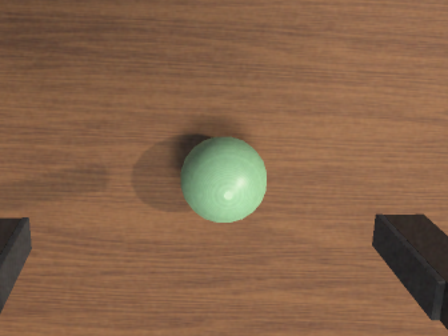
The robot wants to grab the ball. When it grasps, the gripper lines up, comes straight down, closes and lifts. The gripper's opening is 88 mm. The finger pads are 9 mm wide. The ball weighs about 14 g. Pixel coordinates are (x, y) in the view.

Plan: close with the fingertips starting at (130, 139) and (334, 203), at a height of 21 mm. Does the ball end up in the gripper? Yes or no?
Yes
